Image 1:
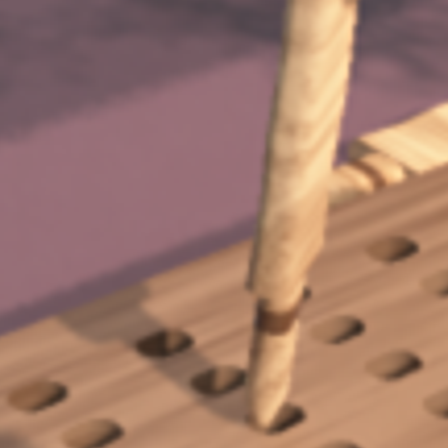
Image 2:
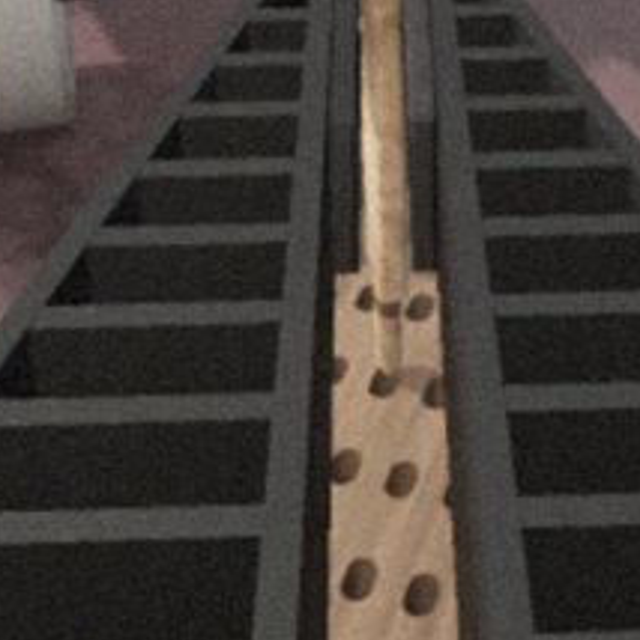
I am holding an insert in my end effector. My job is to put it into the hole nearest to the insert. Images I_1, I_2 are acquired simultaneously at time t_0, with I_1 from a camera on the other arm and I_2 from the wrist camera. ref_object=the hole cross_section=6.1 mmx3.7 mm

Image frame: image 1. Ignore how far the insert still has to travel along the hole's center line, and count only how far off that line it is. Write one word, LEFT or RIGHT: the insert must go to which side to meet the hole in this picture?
RIGHT
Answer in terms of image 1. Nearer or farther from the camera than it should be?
nearer
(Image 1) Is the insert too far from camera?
No
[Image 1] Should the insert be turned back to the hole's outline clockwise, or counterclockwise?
clockwise
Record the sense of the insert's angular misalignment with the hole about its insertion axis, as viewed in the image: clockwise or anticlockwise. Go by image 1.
anticlockwise
